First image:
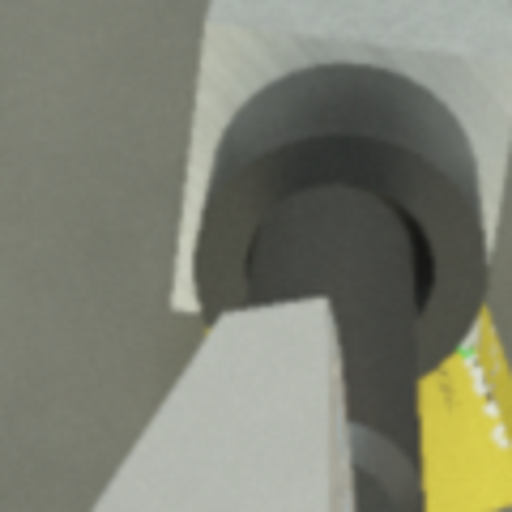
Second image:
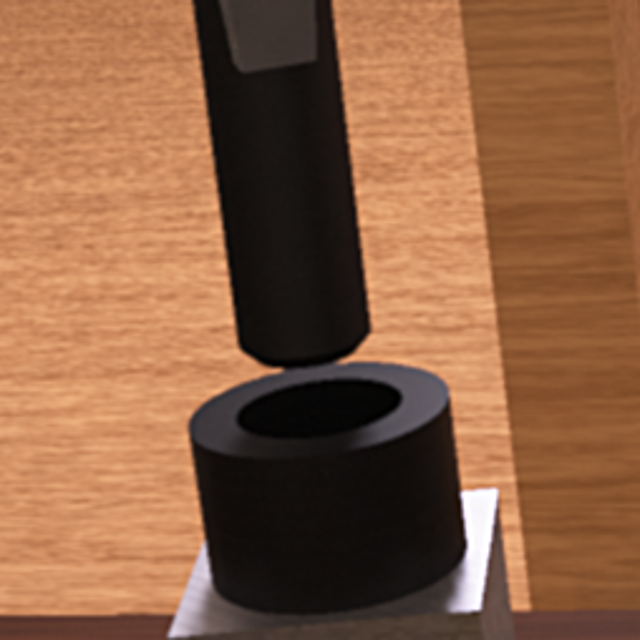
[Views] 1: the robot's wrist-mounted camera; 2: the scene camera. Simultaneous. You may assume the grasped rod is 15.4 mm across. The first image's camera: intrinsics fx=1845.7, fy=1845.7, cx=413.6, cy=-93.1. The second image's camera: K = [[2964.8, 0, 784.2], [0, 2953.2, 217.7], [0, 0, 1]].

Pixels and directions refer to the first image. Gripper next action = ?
Swing the grasped rod's tail end 2.3° farther from the camera, pivoting on its tip. Move the grasped rod 0.5 cm farther from the camera. Then push it straight in.
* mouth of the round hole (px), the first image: [340, 271]
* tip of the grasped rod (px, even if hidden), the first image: [332, 250]
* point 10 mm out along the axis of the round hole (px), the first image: [338, 321]
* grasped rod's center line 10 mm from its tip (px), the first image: [330, 297]
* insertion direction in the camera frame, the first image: [-0.02, -0.29, 0.96]
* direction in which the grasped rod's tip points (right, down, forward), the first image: [-0.03, -0.25, 0.97]
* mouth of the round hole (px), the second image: [319, 407]
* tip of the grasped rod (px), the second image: [307, 354]
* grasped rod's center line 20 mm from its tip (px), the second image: [286, 187]
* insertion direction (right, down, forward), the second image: [0.08, 0.95, 0.30]
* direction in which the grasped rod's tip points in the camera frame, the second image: [0.08, 0.96, 0.26]
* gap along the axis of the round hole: 0.5 cm
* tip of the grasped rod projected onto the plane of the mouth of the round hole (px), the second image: [312, 394]
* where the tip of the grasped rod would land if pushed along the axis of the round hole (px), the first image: [333, 227]
